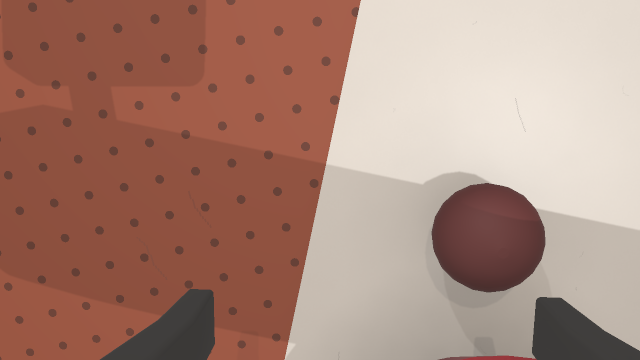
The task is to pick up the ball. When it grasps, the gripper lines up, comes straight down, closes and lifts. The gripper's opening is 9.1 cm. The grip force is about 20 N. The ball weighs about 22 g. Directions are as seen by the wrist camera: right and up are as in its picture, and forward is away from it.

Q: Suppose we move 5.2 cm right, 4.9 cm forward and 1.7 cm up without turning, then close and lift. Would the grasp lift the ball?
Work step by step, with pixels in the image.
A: Open fingertips: (376, 241) and (618, 246)
Their height above the table: 2.4 cm
Way in: clear.
The fingers overlap it by 1.8 cm from their tips.
Width at the pads: 3.9 cm
Once gripped, the pads press on it about 10° from head-on.
Weight: about 22 g
Center of mass: (486, 237), 0.2 cm horizontally from the middle of where it's gripped
The pads can hold that.
Answer: Yes.
